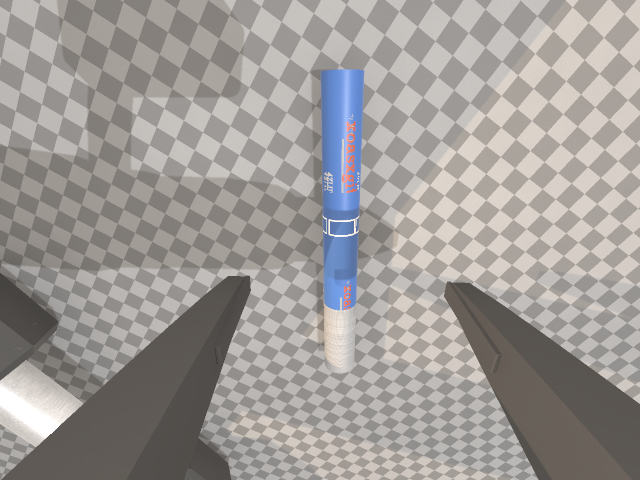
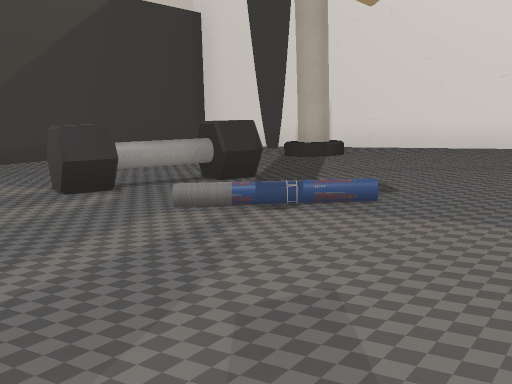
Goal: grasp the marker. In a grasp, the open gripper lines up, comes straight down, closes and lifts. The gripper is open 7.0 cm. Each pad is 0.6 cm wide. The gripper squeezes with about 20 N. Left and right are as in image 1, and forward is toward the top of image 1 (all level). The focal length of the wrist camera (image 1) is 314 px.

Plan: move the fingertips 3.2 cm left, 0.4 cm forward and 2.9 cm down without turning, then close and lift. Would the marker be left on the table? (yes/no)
yes
